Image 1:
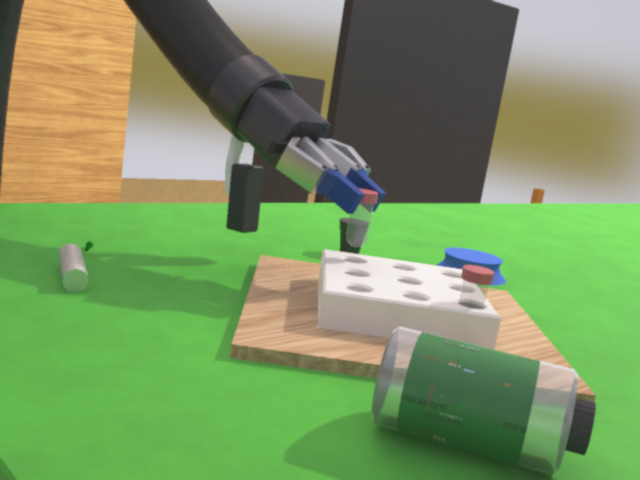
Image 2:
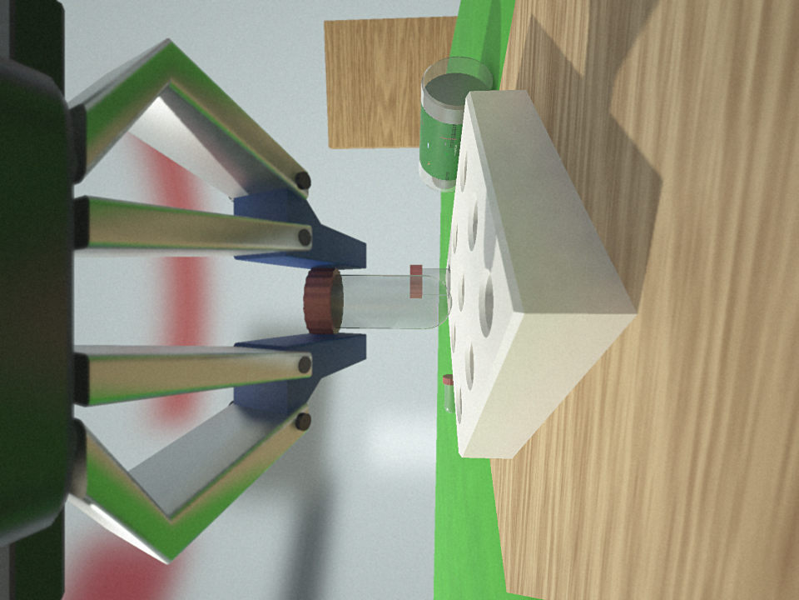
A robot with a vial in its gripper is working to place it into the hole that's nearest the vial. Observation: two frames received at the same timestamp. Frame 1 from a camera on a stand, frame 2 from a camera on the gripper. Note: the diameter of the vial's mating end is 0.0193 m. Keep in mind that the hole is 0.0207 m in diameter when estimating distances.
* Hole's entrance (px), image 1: (353, 259)
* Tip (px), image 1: (355, 246)
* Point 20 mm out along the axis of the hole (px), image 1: (357, 237)
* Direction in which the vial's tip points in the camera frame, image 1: [-0.15, 0.96, 0.23]
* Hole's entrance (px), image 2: (485, 302)
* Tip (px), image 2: (451, 302)
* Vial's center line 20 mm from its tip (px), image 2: (395, 302)
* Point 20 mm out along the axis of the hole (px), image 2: (428, 302)
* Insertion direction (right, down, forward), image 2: [1.00, 0.00, -0.05]
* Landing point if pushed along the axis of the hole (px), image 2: (485, 302)
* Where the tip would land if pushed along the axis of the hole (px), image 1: (353, 259)
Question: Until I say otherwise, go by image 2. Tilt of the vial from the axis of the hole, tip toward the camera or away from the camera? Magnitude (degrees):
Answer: 0 degrees
